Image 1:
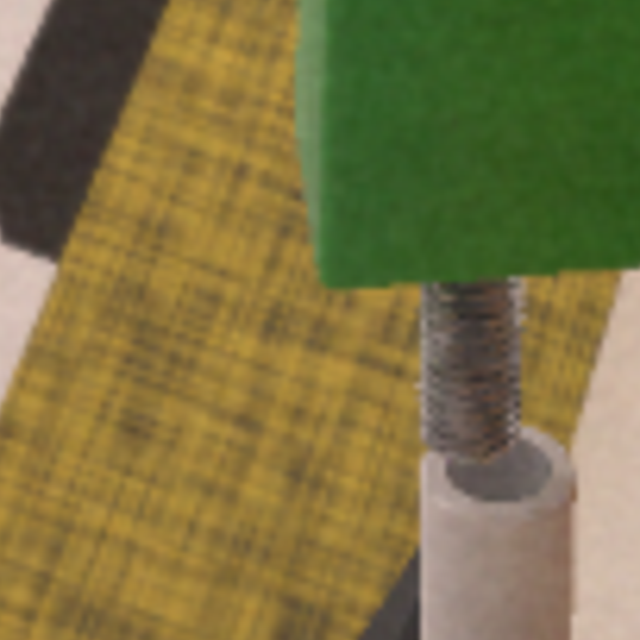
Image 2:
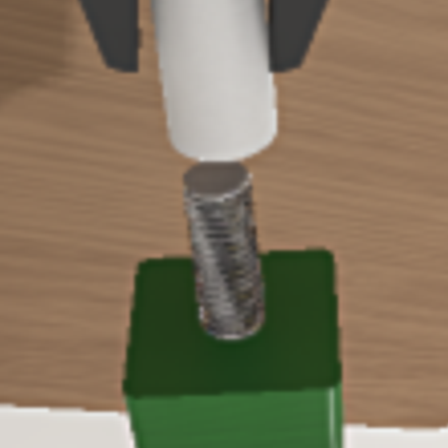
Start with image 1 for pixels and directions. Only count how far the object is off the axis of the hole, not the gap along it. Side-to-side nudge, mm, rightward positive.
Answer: 2.3 mm
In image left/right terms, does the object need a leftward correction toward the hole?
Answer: No
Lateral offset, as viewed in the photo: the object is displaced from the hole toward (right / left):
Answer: Left
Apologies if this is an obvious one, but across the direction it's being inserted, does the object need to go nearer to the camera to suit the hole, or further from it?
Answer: further
